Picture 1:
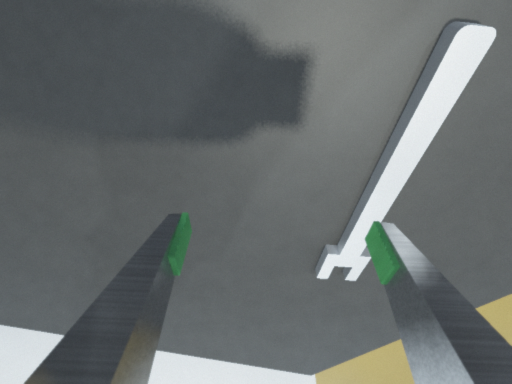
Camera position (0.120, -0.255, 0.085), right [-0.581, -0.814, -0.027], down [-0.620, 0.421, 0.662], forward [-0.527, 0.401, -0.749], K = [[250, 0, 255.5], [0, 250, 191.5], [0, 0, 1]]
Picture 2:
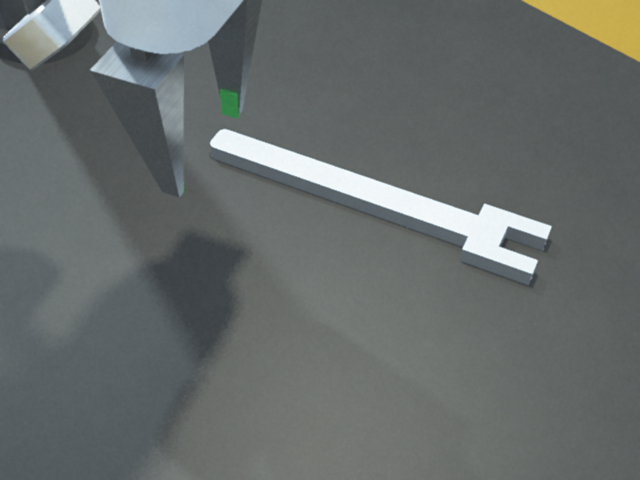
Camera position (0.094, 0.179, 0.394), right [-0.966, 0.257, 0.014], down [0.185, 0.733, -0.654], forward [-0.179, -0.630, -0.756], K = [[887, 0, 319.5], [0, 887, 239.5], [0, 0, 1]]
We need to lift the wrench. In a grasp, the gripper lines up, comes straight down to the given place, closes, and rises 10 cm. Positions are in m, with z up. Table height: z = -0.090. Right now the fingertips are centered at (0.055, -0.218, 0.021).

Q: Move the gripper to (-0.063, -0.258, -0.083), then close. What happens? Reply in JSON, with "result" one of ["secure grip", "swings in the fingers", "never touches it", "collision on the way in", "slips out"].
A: {"result": "secure grip"}
